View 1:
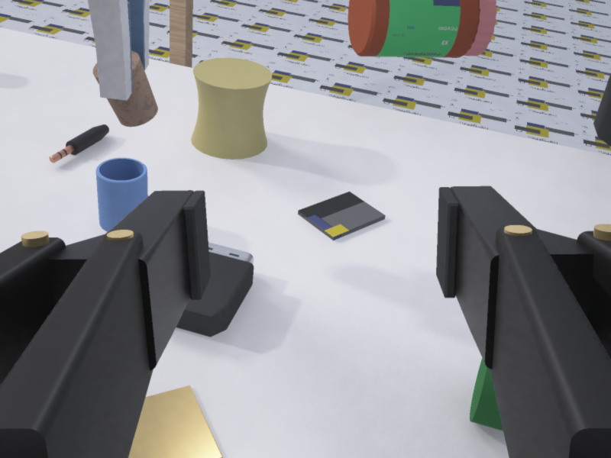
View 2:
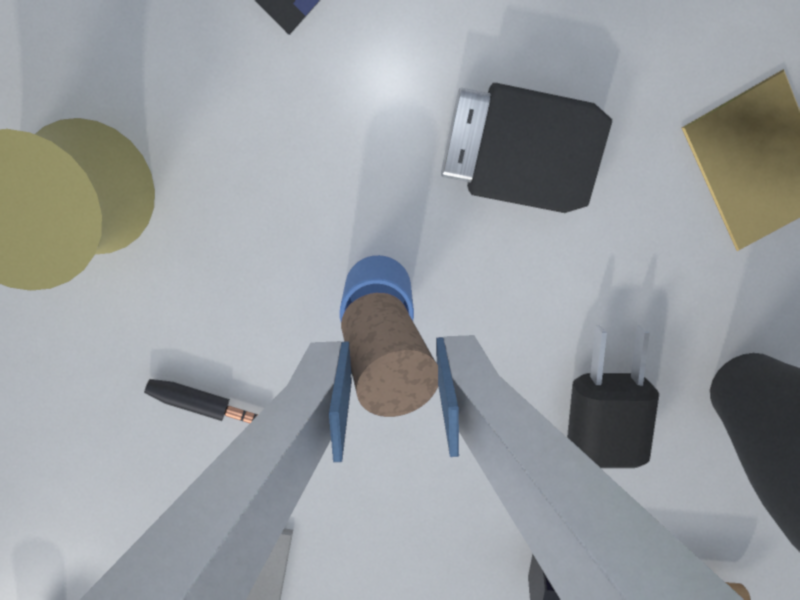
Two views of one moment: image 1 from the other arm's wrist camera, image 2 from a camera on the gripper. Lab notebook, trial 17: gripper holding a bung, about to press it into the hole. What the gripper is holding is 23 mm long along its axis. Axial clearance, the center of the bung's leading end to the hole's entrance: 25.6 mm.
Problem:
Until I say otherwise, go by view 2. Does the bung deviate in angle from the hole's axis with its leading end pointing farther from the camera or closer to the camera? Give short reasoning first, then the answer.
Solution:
Leading end at [374, 321]
20 mm back along its center line: [395, 376]
If it were straight, that would be at [372, 354]
The difference has a component of 23.3 px farther from the camera
At about 4.51 px/mm, that's 23.3 / 4.51 = 5.2 mm
Its back end leans asin(5.2 / 20) = 15° that way, so its leading end points closer to the camera
Answer: Closer

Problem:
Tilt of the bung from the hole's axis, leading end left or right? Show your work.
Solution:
Leading end at [374, 321]
20 mm back along its center line: [395, 376]
If it were straight, that would be at [372, 354]
The difference has a component of 24.9 px right
At about 4.9 px/mm, that's 24.9 / 4.9 = 5.1 mm
Its back end leans asin(5.1 / 20) = 15° that way, so its leading end points left
Answer: Left

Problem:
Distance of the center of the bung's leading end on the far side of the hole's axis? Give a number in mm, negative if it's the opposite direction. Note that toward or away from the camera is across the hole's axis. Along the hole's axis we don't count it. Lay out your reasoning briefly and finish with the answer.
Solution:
View 2: leading end at [374, 321], hole at [376, 314]
View 1: leading end at [138, 113], hole at [121, 169]
Let g be the gap along the axis, d the offset away from view 2's camera, and s the offset to the right in view 2
s ≈ -0.6 mm
In view 2 it looks 1.5 mm out along the axis: 0.33 g + 0.94 d = 1.5
In view 1 it looks 21.1 mm out along the axis: 0.87 g + 0.18 d - 0.47 s = 21.1
Solving: g = 25.4 mm, d = -7.3 mm
Answer: -7.3
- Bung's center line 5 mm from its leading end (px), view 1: [133, 103]
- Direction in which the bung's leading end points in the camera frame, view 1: [0.19, 0.67, 0.72]
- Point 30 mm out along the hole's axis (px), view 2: [374, 358]
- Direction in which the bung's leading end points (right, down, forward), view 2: [-0.25, -0.55, 0.80]
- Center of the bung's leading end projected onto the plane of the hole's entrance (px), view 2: [376, 288]
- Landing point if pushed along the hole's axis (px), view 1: [140, 171]

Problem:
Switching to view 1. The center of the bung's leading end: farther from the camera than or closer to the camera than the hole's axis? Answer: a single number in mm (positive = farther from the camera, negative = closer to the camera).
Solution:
-2.1

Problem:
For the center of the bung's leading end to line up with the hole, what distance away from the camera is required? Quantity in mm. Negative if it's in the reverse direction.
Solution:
2.1
